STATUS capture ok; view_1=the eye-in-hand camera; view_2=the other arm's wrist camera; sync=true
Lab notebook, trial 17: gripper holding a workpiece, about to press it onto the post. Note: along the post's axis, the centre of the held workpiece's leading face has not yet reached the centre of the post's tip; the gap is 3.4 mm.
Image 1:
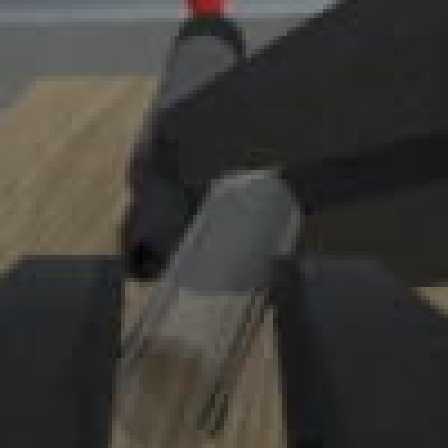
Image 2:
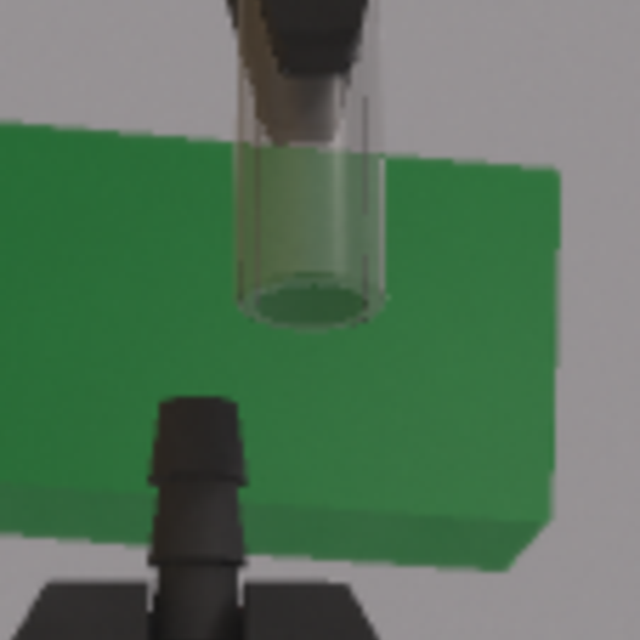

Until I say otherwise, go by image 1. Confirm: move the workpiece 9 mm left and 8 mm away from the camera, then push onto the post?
Not yet. Tilt the workpiece's tail end 7° right, pivoting on its leading end. Then make that move, and slide it straight on.
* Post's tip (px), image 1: [142, 260]
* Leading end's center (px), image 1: [252, 213]
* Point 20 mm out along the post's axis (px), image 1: [108, 369]
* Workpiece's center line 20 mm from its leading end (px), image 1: [204, 317]
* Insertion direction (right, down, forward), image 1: [0.10, -0.16, 0.98]
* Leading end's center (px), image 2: [311, 305]
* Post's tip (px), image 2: [198, 404]
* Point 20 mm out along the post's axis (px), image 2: [200, 85]
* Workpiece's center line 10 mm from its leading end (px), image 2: [309, 143]
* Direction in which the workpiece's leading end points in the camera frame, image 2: [0.00, 0.89, -0.46]
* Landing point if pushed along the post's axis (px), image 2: [311, 364]
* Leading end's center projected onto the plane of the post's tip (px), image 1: [255, 198]

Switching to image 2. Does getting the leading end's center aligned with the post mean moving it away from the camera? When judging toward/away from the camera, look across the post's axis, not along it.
Yes

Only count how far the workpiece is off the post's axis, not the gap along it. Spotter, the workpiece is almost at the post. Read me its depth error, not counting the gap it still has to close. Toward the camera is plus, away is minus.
+10 mm
